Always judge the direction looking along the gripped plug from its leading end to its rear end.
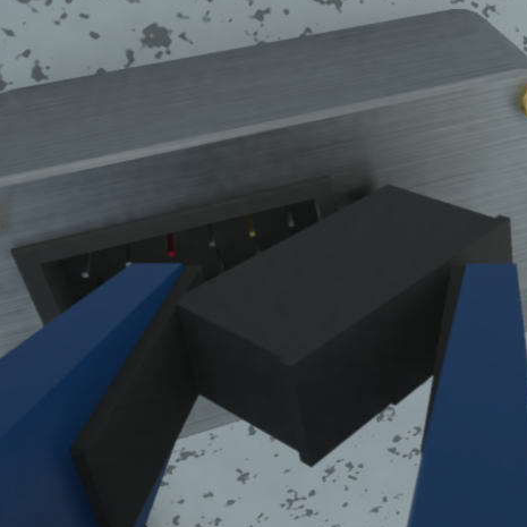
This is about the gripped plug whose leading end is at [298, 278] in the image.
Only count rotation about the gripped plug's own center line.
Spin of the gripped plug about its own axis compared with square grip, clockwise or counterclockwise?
Clockwise
